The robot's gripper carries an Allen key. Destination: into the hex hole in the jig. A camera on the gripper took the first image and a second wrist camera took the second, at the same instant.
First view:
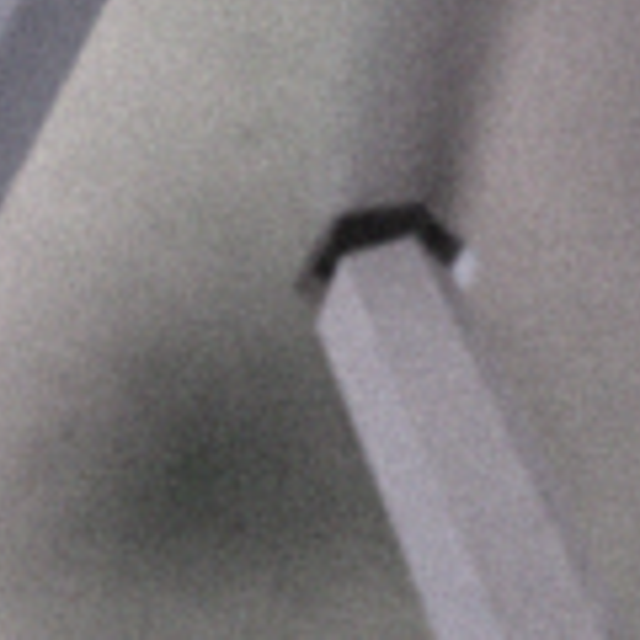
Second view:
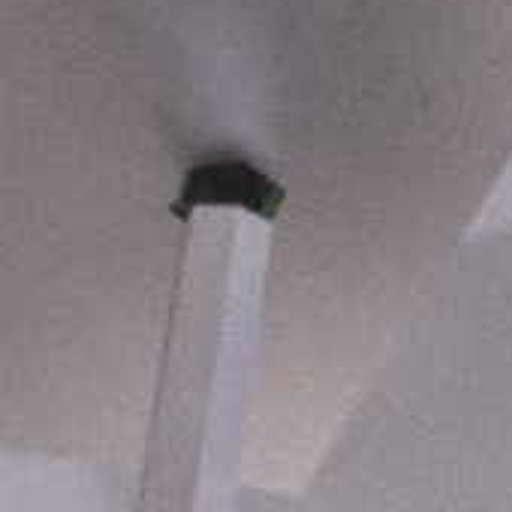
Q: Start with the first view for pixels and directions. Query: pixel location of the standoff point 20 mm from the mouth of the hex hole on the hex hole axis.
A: (401, 541)
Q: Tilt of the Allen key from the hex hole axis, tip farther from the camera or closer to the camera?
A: farther
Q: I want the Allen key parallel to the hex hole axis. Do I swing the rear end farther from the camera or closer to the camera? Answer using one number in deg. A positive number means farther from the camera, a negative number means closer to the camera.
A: +15
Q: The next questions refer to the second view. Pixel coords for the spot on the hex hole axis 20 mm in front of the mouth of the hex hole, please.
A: (224, 390)
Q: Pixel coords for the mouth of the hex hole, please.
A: (226, 200)
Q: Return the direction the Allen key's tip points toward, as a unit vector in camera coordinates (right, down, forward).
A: [0.13, -0.85, 0.50]
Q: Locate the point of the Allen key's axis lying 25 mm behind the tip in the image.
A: (184, 503)
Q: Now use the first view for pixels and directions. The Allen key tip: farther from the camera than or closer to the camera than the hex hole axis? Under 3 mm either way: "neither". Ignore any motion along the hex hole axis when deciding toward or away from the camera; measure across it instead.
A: neither
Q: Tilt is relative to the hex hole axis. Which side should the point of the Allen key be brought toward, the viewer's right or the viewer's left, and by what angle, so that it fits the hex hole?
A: The viewer's right, 10°
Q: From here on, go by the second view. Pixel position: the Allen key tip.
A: (228, 219)
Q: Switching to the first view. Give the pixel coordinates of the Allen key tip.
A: (386, 298)
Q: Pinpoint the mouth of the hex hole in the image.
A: (388, 270)
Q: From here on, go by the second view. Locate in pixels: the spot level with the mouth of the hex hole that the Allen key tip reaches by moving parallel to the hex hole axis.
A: (228, 199)
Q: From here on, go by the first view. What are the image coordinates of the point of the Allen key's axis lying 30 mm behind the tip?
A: (514, 591)
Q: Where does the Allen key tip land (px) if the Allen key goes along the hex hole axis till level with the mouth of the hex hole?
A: (385, 270)
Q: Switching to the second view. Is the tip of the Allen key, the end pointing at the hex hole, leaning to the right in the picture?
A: Yes
